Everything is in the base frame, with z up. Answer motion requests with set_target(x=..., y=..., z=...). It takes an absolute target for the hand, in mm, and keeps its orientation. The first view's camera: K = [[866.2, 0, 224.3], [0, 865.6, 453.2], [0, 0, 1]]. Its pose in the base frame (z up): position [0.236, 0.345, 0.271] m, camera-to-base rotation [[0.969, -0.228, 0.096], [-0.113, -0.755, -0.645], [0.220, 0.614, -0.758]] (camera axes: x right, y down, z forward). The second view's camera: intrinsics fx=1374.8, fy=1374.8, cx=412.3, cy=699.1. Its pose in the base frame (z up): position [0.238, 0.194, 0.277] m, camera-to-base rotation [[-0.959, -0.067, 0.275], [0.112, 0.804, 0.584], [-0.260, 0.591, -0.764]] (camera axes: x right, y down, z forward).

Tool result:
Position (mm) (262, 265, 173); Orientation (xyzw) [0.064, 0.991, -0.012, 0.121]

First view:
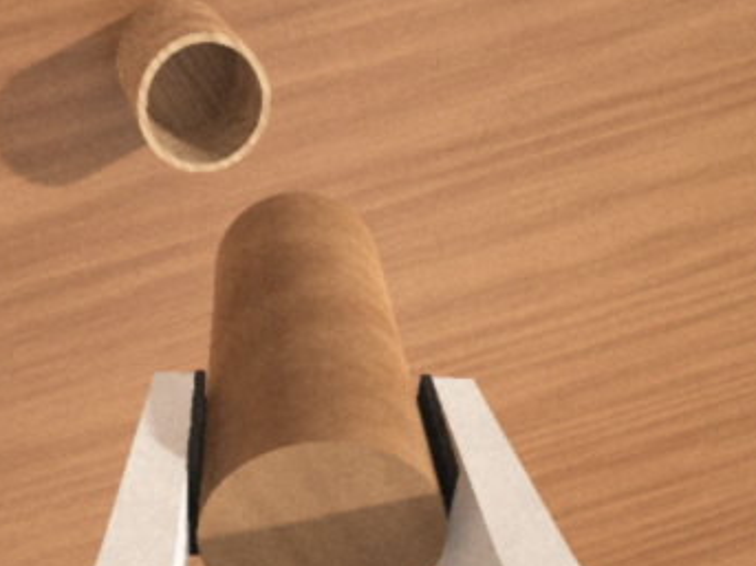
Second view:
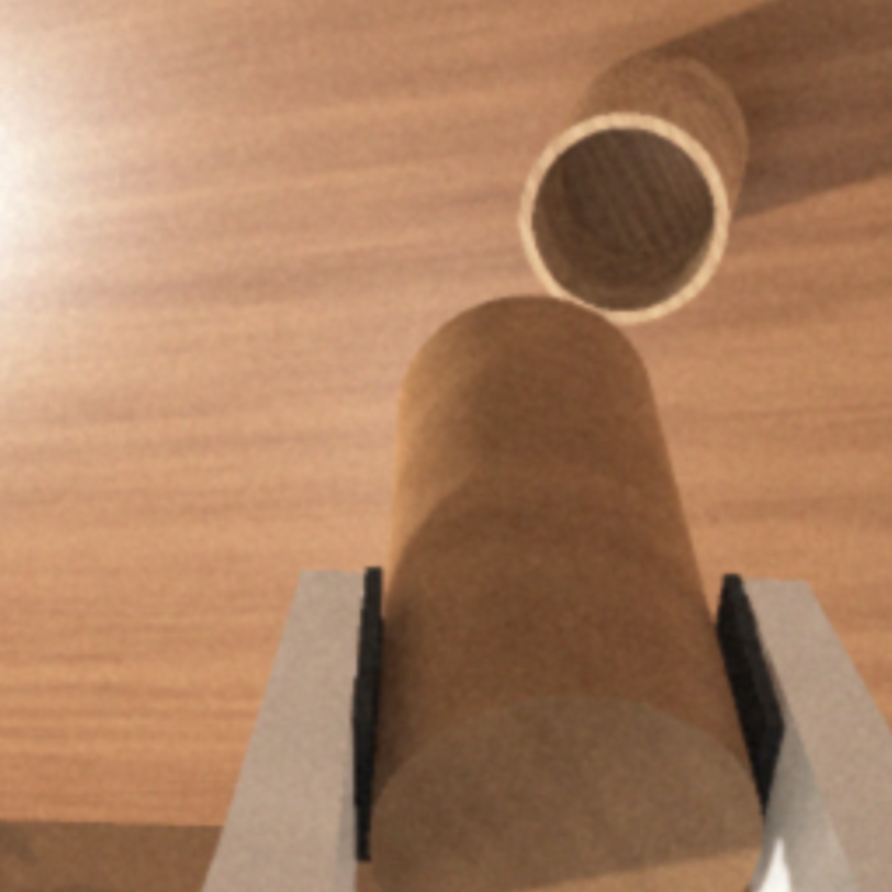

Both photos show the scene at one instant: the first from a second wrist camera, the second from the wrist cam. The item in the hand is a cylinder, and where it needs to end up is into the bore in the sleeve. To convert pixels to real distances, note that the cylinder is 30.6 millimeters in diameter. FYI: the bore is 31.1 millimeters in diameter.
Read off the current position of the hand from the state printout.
(262, 265, 173)
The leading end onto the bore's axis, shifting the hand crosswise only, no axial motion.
set_target(x=263, y=269, z=173)
